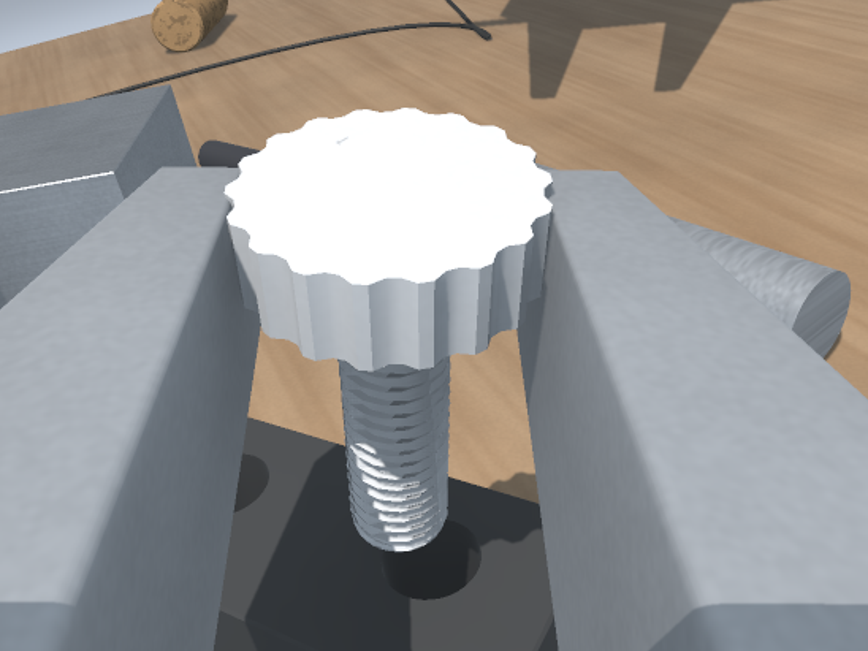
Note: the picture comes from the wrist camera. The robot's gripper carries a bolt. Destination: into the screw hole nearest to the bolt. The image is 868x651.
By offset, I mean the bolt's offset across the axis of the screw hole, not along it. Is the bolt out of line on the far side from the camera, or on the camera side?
On the far side from the camera, 2.2 mm.

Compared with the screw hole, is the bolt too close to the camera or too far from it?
Too far

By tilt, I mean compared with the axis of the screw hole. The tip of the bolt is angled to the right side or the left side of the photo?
It is angled to the left side.

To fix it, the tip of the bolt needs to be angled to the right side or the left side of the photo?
It needs to be angled to the right side.

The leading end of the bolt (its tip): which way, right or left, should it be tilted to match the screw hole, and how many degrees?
Right, 7.3°

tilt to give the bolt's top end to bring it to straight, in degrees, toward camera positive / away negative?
-8.7°

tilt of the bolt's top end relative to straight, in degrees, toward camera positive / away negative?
+8.7°

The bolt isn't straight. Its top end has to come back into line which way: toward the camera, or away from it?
away

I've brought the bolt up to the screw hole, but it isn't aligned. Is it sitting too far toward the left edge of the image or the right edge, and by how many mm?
The left edge, 2.2 mm
